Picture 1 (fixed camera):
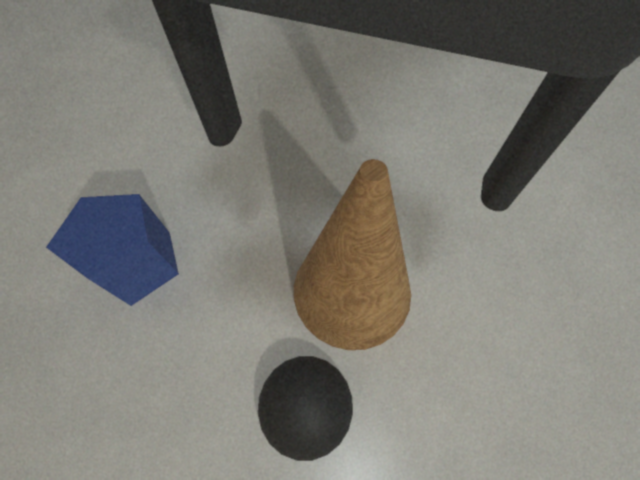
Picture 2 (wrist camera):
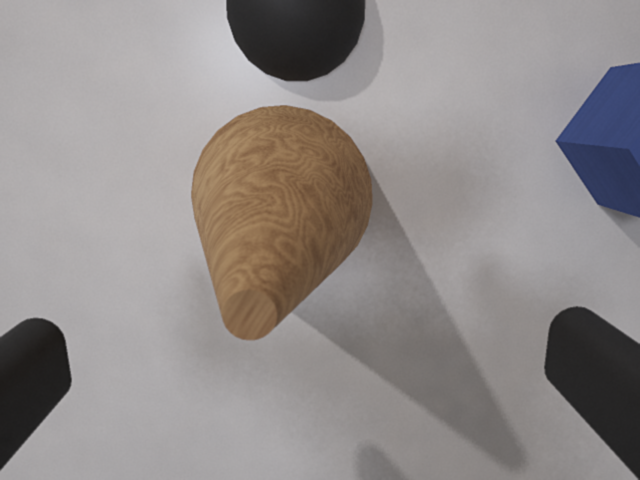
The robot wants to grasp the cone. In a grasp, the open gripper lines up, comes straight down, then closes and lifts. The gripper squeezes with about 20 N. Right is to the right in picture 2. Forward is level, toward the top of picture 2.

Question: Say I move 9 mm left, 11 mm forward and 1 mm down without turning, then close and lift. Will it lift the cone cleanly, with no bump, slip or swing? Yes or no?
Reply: Yes
